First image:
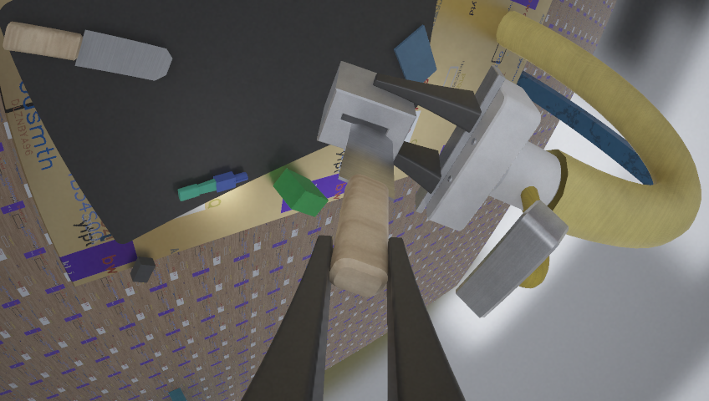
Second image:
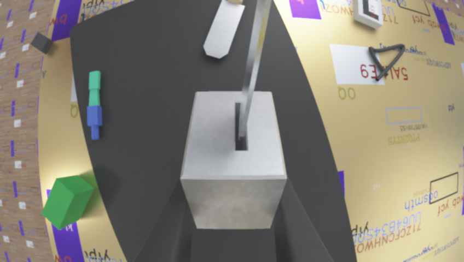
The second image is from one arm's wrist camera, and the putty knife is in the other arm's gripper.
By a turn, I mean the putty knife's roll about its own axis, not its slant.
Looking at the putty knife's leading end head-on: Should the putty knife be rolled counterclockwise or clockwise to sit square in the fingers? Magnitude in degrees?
22.4 degrees clockwise
